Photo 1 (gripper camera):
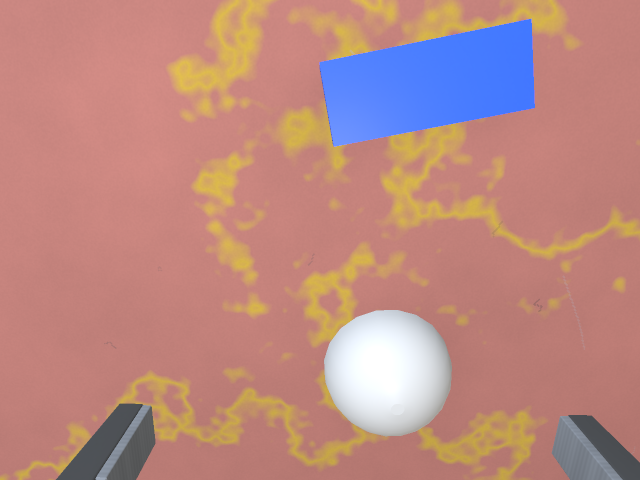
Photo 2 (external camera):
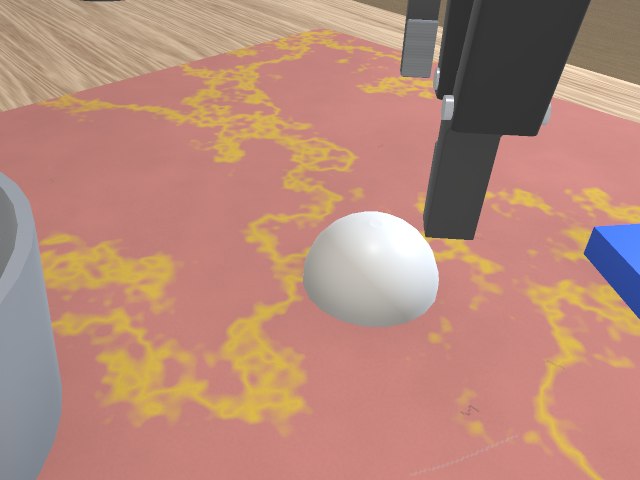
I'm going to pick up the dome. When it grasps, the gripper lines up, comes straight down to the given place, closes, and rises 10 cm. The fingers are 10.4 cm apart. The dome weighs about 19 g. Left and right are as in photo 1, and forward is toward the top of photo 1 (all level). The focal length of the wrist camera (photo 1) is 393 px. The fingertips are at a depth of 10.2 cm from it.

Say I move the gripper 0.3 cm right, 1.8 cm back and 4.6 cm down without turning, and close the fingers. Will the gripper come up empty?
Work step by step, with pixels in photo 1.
Open fingertips: (216, 377) and (486, 384)
Their height above the table: 0.5 cm
Way in: clear.
The fingers overlap it by 1.9 cm from their tips.
Width at the pads: 4.7 cm
Once gripped, the pads press on it about 15° from head-on.
Weight: about 19 g
Center of mass: (390, 381), 0.3 cm horizontally from the middle of where it's gripped
The pads can hold that.
Answer: No

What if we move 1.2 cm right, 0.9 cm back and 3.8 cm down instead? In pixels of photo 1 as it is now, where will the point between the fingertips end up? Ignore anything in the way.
(377, 371)

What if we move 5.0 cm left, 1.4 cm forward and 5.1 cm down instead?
(212, 297)

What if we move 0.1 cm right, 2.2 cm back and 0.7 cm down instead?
(355, 475)
